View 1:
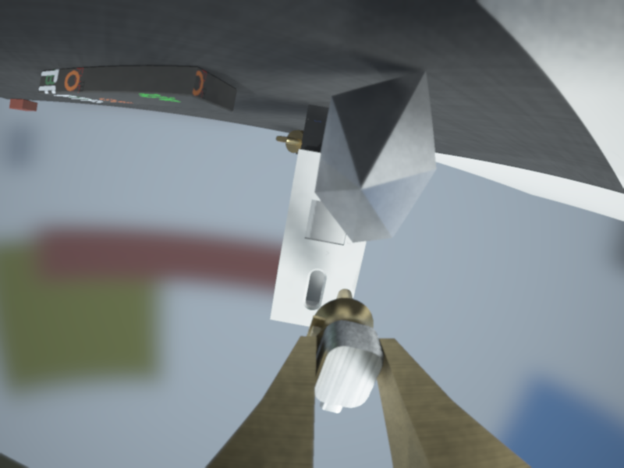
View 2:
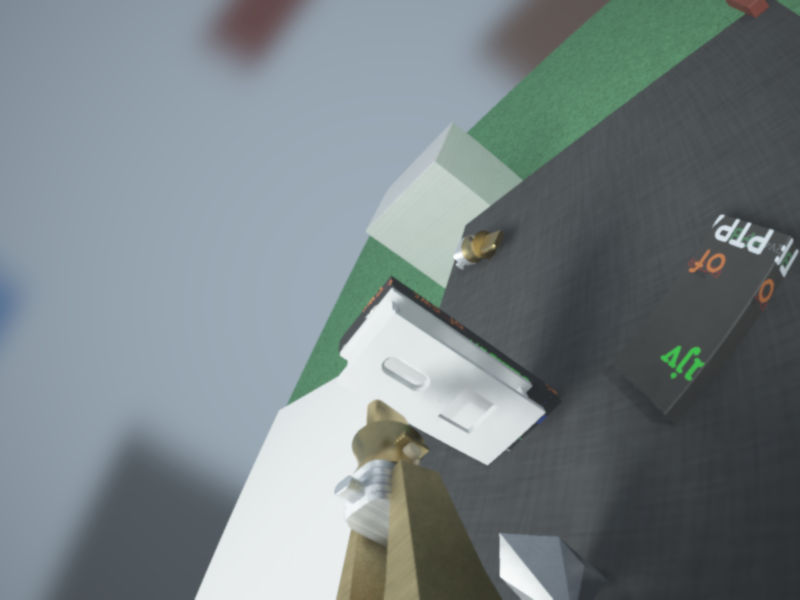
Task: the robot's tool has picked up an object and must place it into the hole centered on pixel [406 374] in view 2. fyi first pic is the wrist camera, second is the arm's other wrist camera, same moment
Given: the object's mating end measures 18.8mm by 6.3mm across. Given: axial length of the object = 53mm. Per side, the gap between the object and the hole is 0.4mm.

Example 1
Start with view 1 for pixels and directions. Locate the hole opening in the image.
(314, 290)

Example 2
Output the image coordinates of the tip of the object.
(340, 305)

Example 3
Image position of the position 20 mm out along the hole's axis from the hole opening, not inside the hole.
(314, 307)

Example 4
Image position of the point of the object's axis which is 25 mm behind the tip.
(343, 333)

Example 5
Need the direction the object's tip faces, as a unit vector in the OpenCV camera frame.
[0.04, -0.25, 0.97]

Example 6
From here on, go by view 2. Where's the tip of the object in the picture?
(388, 412)

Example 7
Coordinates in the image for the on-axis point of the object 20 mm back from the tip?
(388, 448)

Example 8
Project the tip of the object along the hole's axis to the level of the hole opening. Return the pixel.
(387, 393)

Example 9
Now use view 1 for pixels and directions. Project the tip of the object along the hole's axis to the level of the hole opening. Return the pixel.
(338, 294)

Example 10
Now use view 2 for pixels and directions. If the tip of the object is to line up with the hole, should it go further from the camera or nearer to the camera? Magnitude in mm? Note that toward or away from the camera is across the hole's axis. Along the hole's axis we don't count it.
Nearer, 8.6 mm

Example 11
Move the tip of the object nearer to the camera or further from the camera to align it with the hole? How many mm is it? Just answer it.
Nearer, 8.6 mm

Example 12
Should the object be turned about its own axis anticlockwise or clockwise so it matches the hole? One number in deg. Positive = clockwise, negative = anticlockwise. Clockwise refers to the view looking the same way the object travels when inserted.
-5.3

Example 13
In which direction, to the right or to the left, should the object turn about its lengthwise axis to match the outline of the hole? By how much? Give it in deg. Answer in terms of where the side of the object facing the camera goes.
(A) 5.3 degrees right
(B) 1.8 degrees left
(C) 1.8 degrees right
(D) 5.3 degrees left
D

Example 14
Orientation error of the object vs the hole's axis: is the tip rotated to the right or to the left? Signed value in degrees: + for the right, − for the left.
+1.2

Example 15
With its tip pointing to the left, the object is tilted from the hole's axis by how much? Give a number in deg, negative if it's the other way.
-1.2

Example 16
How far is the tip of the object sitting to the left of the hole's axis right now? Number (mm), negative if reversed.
+7.9

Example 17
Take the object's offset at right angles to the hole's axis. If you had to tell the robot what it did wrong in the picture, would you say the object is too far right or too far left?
I'd say it's too far left.

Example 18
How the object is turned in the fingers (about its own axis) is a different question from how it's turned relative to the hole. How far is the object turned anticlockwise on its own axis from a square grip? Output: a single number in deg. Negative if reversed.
-13.7
